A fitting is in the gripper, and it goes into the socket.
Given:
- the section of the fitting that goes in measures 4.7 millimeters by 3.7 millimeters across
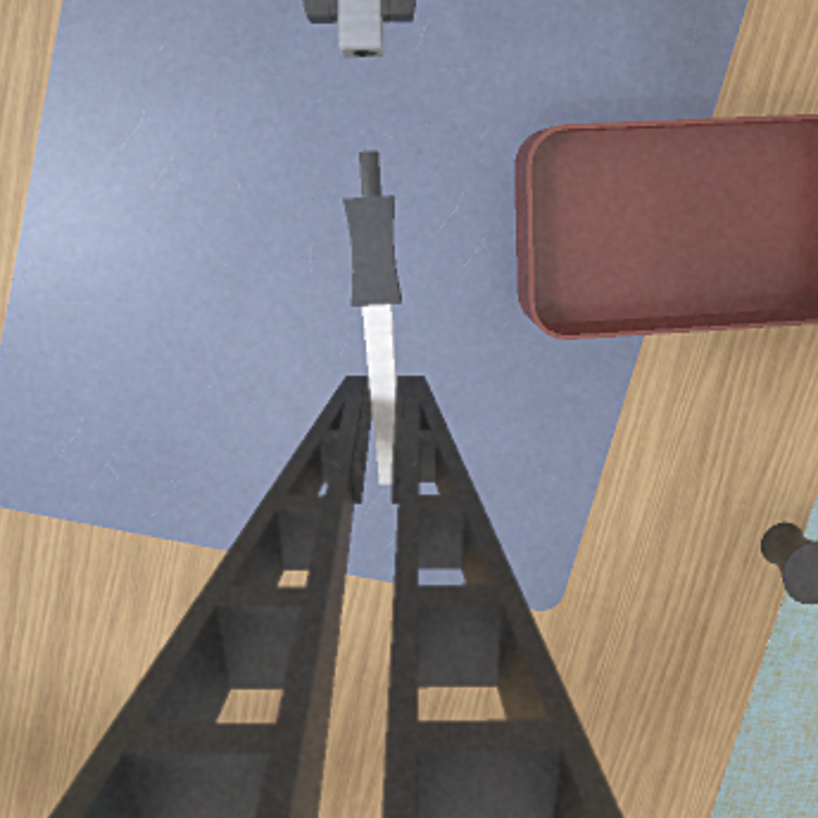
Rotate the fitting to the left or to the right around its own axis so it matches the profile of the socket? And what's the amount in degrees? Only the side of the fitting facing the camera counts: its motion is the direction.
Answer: Unclear from this view: somewhere between 40 degrees left and 6 degrees right. A closer look or another angle would help.
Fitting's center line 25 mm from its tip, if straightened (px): [370, 279]
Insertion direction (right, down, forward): [-0.02, -0.99, -0.11]
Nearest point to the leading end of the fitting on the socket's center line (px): [365, 151]
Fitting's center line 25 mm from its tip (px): [375, 279]
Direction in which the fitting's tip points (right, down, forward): [-0.07, -1.00, -0.07]
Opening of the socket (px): [362, 53]
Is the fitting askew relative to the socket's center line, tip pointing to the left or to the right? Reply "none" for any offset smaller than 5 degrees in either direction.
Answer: none
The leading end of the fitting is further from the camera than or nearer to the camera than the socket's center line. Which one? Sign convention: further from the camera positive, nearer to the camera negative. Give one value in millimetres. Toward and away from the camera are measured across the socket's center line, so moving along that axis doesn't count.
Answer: +2.7
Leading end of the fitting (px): [366, 152]
